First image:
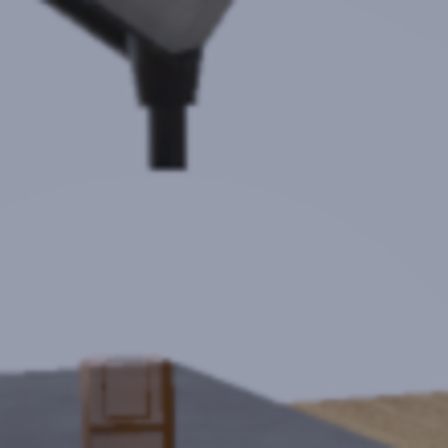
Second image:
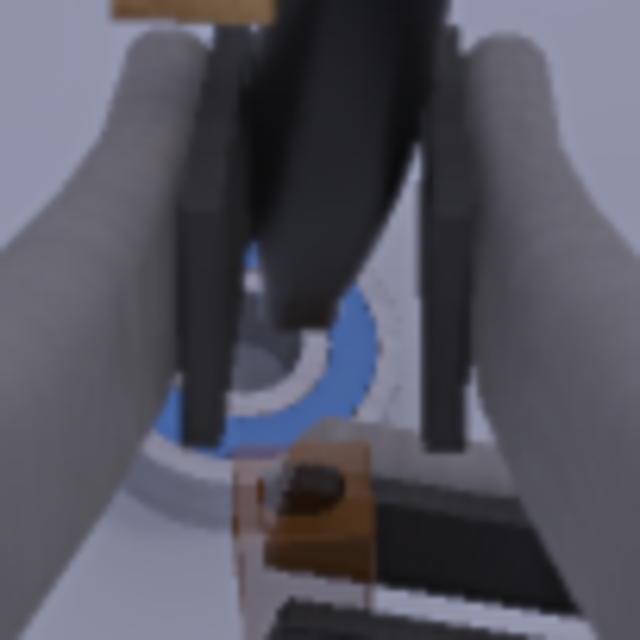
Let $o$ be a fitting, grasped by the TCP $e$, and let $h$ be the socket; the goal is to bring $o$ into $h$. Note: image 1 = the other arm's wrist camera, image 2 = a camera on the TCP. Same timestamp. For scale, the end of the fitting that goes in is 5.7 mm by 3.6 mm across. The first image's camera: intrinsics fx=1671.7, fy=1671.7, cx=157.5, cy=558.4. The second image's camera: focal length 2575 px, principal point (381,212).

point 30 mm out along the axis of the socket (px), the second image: (295,274)
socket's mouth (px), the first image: (125,358)
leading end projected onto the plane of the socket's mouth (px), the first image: (172,356)
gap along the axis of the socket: 18 mm
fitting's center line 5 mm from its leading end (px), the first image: (166,115)
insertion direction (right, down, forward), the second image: [-0.01, 0.54, 0.84]
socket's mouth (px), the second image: (301,488)
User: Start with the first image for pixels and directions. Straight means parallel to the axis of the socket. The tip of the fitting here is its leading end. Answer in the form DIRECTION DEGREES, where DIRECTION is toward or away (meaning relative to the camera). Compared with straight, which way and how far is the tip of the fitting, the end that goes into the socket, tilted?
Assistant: away 6
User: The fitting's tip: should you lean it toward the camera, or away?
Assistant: toward
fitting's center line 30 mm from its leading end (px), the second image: (347,50)
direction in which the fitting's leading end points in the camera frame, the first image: [0.02, 0.96, 0.27]
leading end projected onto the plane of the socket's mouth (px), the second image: (301,433)
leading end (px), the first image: (167,169)
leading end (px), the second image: (298,312)
